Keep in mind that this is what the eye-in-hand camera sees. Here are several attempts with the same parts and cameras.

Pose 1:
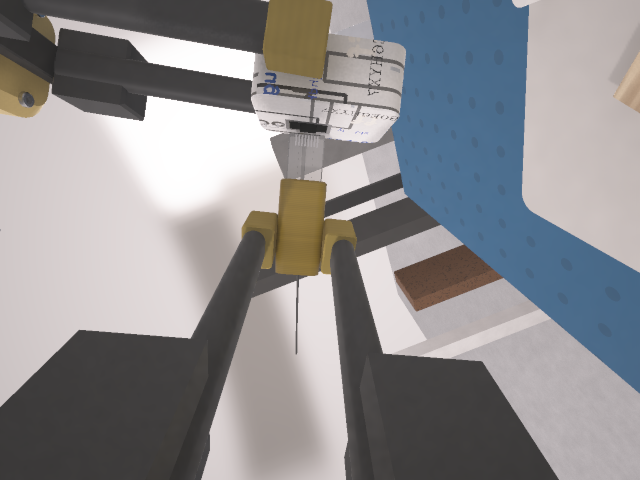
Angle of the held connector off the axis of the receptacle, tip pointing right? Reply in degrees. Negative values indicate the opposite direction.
-1
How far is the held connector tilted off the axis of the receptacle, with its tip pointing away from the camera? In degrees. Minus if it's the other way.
-4

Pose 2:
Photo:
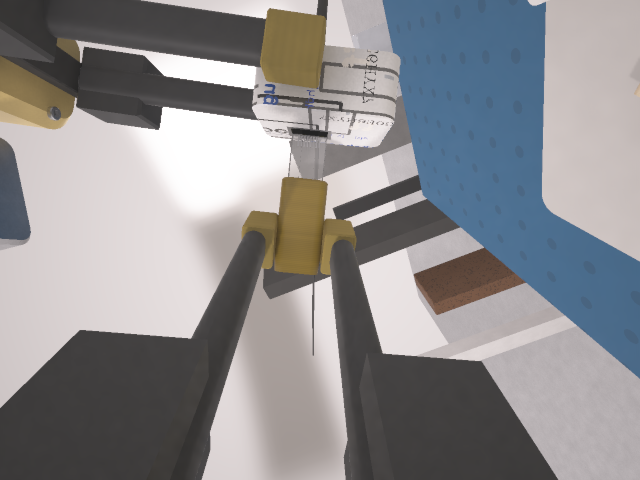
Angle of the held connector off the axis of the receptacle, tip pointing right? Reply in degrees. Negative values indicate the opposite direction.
0
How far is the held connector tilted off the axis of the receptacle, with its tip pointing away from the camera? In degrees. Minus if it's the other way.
0

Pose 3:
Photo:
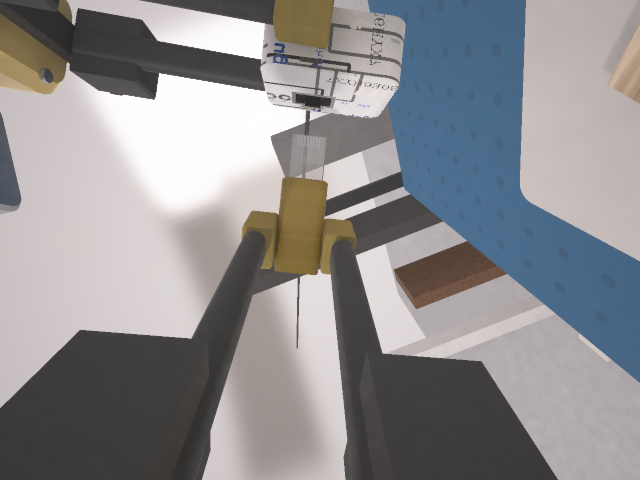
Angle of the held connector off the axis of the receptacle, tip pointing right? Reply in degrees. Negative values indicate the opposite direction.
0
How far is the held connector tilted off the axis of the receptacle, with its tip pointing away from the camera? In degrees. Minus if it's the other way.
0

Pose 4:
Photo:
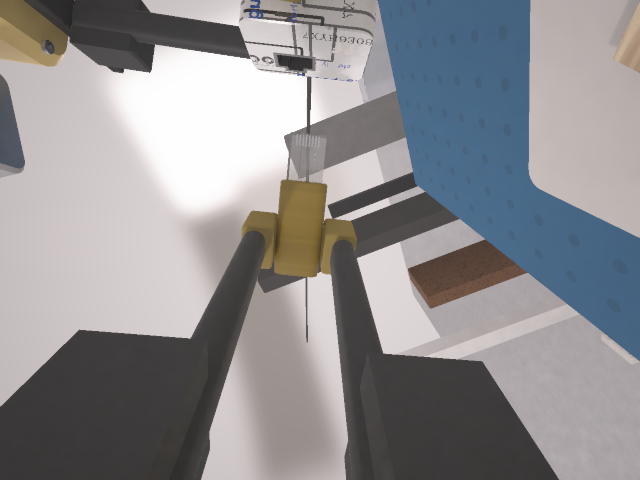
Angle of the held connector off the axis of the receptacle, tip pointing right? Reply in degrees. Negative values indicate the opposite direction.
-1
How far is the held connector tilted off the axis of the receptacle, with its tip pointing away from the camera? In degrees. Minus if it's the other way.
-8

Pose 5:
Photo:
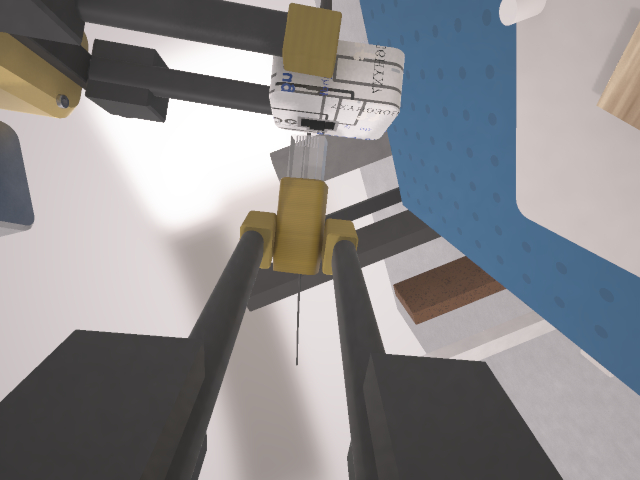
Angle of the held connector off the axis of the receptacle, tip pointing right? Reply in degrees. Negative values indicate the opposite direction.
0
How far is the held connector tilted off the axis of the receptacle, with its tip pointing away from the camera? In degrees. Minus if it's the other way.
-3

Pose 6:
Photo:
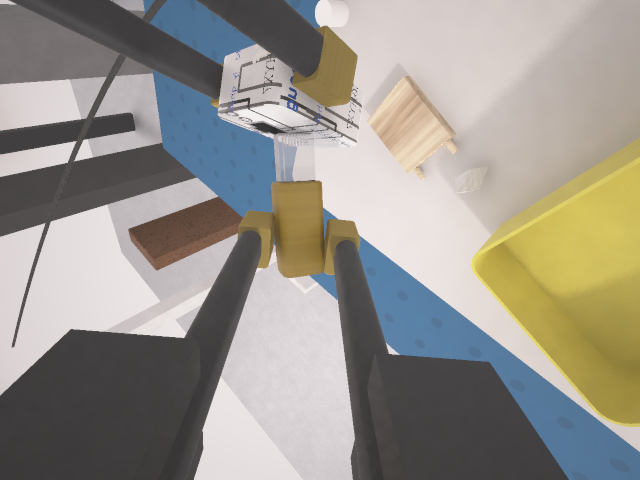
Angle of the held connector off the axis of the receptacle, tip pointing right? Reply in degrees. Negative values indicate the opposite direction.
-12
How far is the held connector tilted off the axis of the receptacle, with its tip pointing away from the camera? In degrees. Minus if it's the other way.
-7

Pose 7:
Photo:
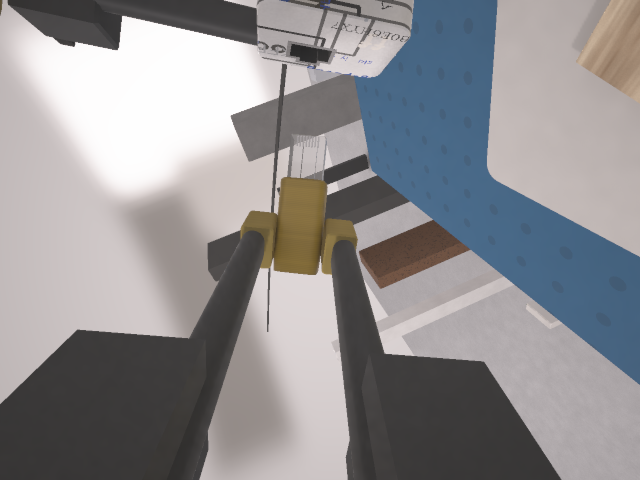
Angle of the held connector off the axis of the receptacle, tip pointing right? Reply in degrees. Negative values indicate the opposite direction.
1
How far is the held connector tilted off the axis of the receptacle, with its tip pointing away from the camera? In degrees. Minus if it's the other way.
2
